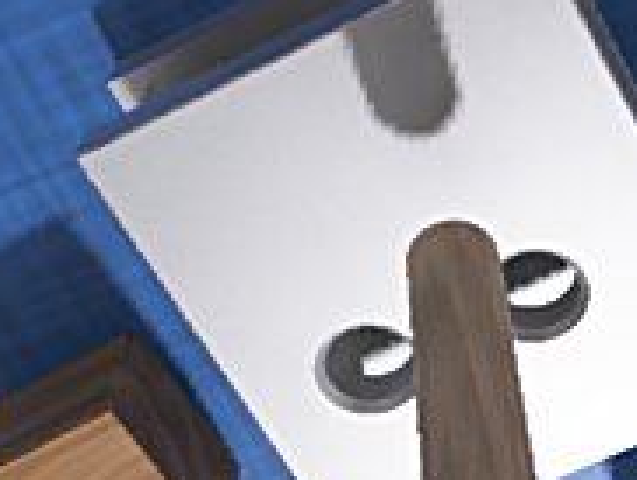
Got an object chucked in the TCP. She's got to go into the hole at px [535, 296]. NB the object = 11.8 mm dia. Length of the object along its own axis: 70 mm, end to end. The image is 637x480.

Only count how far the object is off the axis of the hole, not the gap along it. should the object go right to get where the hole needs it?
yes
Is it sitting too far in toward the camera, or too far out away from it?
Too far in toward the camera
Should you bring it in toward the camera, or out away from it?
Out away from it
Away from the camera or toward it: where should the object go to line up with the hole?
Away from it
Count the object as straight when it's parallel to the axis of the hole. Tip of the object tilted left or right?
Left
